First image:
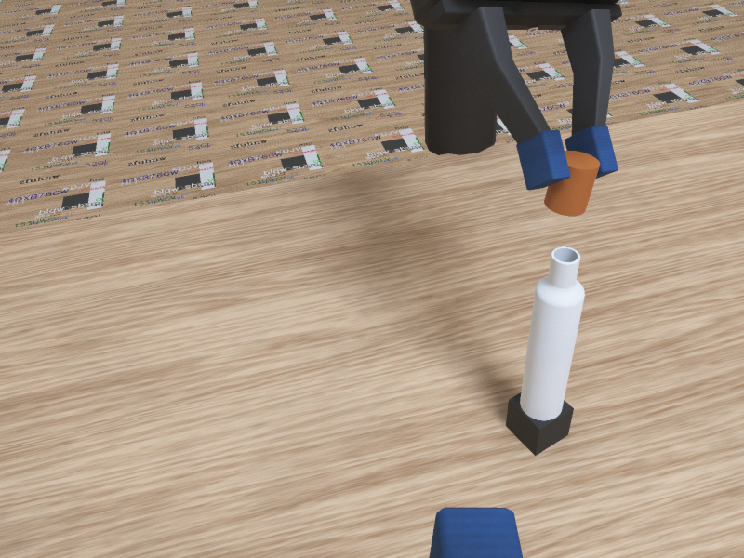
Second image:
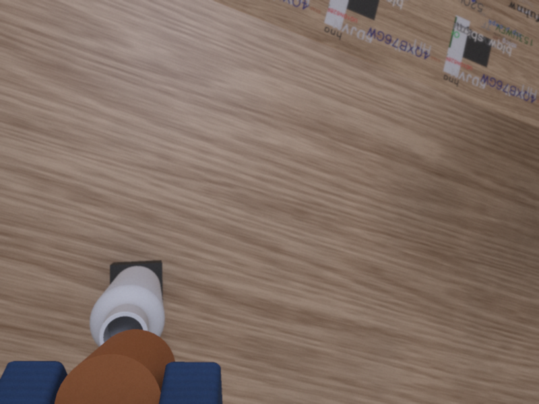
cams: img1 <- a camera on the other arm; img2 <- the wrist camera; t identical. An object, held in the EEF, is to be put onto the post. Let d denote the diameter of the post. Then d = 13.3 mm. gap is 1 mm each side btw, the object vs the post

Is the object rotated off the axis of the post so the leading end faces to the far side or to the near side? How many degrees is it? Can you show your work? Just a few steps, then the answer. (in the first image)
Leading end at (564, 205)
20 mm back along its center line: (576, 165)
If it were straight, that would be at (570, 166)
The difference has a component of 2.6 px to the far side
At about 1.19 px/mm, that's 2.6 / 1.19 = 2.2 mm
Its rear end leans asin(2.2 / 20) = 6° that way, so its leading end points to the near side
Answer: 6° to the near side
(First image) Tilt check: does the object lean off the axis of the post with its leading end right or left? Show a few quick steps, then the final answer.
Leading end at (564, 205)
20 mm back along its center line: (576, 165)
If it were straight, that would be at (570, 166)
The difference has a component of 5.6 px right
At about 2.43 px/mm, that's 5.6 / 2.43 = 2.3 mm
Its rear end leans asin(2.3 / 20) = 7° that way, so its leading end points left
Answer: Left
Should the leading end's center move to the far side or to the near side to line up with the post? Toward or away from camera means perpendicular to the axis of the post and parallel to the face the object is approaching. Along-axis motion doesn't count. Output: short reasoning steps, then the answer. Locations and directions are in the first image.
The first image: leading end at (564, 205), post at (565, 255)
The second image: leading end at (134, 370), post at (123, 335)
Let g be the gap along the axis, d the offset away from the first image's camera, and s the offset to the right in the first image
s ≈ -4.1 mm
In the first image it looks 21.6 mm out along the axis: 0.8 g + 0.61 d = 21.6
In the second image it looks 6.9 mm out along the axis: 0.21 g + 0.82 d - 0.54 s = 6.9
Solving: g = 28.1 mm, d = -1.5 mm
Answer: Far side
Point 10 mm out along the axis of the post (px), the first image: (568, 238)
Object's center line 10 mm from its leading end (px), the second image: (124, 385)
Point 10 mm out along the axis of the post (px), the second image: (121, 344)
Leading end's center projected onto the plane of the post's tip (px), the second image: (138, 341)
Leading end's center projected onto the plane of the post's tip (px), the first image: (556, 256)
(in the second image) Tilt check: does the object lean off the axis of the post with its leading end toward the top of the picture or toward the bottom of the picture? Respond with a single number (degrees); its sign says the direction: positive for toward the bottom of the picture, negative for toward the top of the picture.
1
